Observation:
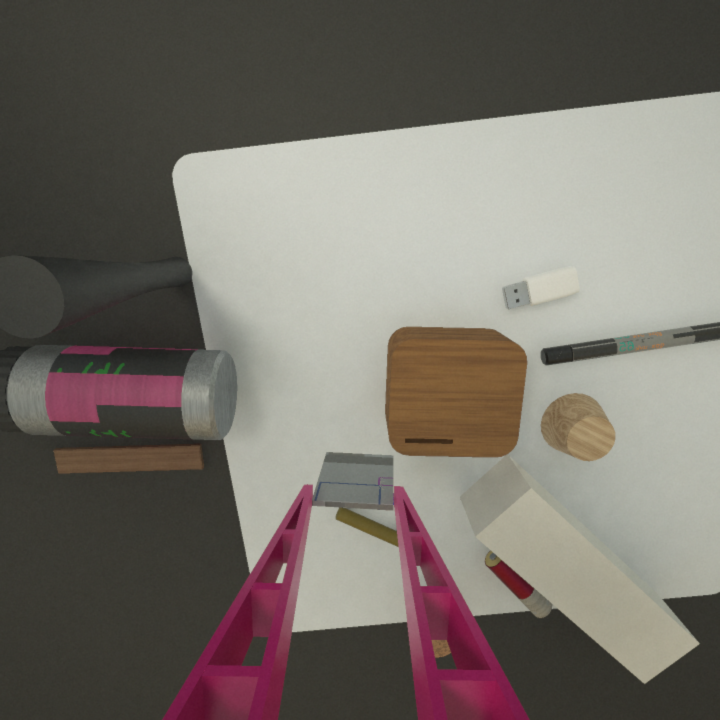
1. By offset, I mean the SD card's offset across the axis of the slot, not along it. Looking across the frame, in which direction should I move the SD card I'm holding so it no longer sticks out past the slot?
To the right.
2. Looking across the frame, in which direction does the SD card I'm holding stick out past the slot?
To the left.
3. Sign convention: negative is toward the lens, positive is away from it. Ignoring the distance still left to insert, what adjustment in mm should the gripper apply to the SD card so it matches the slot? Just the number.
31
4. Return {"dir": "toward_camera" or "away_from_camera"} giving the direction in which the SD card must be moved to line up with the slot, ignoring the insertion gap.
{"dir": "away_from_camera"}
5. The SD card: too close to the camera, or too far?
Too close
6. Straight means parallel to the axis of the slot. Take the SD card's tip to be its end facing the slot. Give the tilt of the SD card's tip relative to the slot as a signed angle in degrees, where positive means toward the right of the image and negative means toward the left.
+4°
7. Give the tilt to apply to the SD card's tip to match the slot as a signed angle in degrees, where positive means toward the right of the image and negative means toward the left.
-4°
